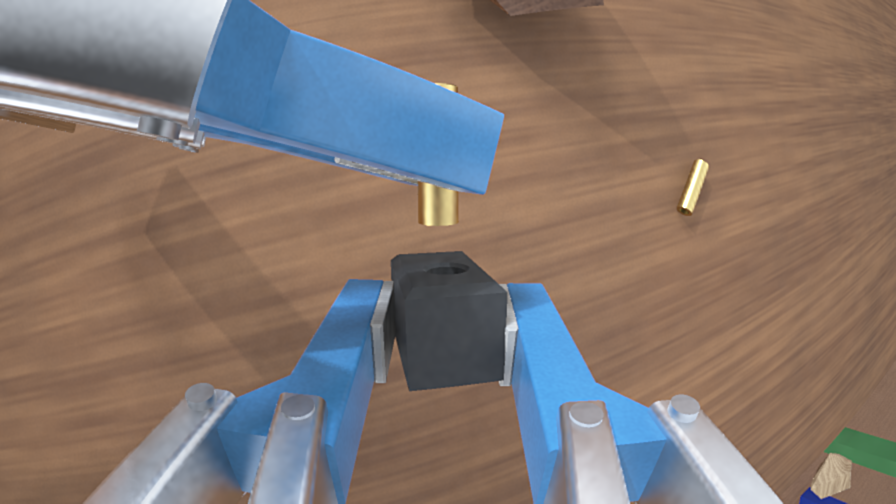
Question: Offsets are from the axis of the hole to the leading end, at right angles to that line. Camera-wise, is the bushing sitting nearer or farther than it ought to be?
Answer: nearer
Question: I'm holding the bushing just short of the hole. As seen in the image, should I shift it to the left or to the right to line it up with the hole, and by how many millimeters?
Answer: To the right, 1 mm
